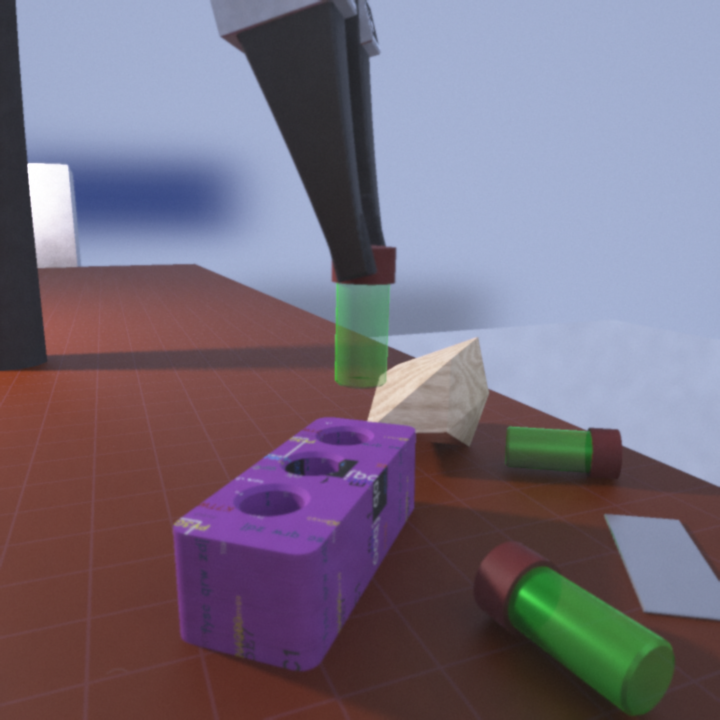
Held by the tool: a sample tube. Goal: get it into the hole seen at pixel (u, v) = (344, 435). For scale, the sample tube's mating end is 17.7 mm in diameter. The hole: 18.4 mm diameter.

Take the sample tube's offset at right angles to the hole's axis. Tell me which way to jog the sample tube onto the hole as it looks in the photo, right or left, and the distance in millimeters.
Left, 5.7 millimeters
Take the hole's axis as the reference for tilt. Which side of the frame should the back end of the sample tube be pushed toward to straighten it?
Left
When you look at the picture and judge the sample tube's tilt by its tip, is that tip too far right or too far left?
The tip is too far left.
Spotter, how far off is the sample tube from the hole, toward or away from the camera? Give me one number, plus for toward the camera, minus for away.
+9.3 mm
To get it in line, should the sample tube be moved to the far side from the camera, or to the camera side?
To the far side from the camera, 9.3 mm.
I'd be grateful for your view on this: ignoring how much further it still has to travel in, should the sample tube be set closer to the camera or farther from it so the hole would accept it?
farther
